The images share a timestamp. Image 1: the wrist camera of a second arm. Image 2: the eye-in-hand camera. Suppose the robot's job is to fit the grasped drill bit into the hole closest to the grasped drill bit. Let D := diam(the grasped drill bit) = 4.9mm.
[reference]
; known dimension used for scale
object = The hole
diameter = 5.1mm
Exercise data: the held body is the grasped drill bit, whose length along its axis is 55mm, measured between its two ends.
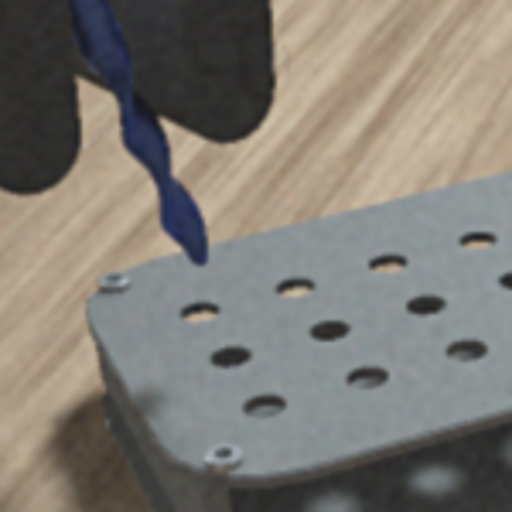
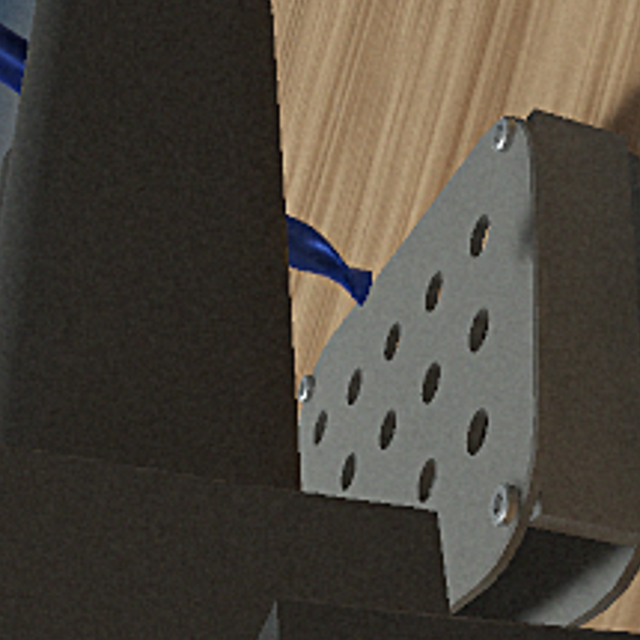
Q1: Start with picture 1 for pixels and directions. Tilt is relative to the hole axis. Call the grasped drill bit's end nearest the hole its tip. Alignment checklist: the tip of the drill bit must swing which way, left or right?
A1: left
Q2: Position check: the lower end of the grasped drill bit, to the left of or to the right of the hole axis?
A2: left
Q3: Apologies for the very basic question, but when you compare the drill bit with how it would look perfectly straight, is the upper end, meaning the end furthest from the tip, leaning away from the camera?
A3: No
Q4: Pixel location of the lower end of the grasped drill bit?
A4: [197, 254]
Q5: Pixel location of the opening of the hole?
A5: [230, 356]
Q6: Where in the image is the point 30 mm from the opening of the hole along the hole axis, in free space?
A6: [197, 125]
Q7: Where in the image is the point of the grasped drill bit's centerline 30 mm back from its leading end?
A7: [103, 49]
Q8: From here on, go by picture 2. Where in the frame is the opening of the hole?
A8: [478, 330]
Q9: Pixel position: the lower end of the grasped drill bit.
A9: [365, 288]
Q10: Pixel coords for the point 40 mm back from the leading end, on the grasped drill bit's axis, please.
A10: [49, 84]
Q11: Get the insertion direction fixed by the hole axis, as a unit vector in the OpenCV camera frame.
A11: [0.95, 0.28, 0.14]
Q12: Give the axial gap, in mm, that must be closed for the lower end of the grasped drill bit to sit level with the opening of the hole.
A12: 14.3 mm
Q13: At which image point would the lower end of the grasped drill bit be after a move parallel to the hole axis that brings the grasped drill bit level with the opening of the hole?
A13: [487, 320]
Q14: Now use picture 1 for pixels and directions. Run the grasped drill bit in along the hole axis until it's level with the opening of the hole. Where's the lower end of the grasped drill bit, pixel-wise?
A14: [213, 361]
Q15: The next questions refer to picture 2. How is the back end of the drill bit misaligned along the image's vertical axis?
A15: Tilted up
